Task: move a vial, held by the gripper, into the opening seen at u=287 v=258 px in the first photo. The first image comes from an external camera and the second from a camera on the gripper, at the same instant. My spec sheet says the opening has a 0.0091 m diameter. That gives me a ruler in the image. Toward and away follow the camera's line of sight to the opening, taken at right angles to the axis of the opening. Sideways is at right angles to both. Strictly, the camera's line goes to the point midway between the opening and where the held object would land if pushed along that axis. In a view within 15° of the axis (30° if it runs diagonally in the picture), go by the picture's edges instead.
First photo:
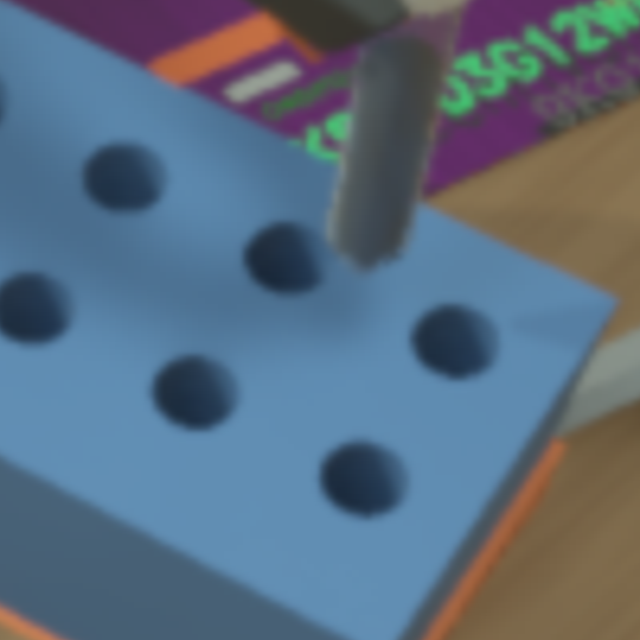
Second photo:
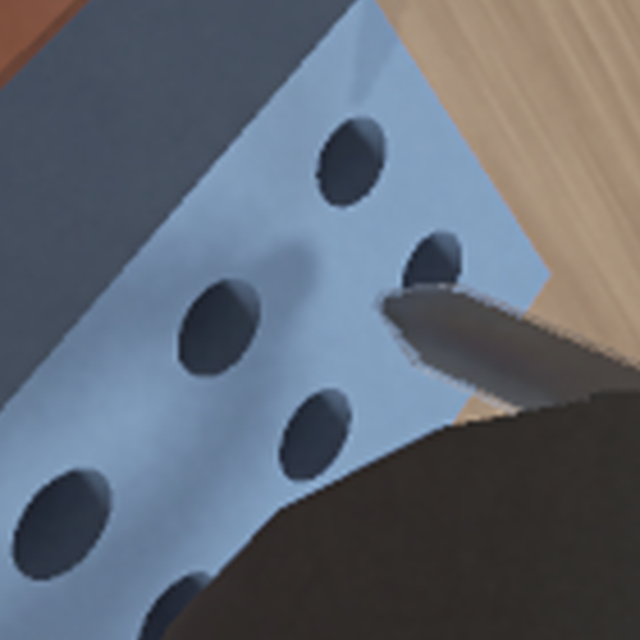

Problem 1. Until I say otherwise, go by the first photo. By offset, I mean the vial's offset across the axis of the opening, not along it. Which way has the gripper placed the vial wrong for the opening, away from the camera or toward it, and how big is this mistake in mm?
Toward the camera, 5.7 mm.
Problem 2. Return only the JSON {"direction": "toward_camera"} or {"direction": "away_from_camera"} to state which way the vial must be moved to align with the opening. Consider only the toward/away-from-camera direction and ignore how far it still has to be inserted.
{"direction": "away_from_camera"}
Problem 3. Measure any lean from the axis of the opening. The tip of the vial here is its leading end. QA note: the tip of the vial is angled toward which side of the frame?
Right
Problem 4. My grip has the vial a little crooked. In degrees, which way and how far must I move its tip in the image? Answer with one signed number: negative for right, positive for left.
4°
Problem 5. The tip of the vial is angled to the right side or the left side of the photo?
It is angled to the right side.
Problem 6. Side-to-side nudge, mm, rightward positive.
-7.5 mm
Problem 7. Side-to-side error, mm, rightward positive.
7.5 mm
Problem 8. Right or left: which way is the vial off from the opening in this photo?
It's off to the right.
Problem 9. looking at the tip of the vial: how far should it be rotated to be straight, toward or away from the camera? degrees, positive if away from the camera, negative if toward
-4°
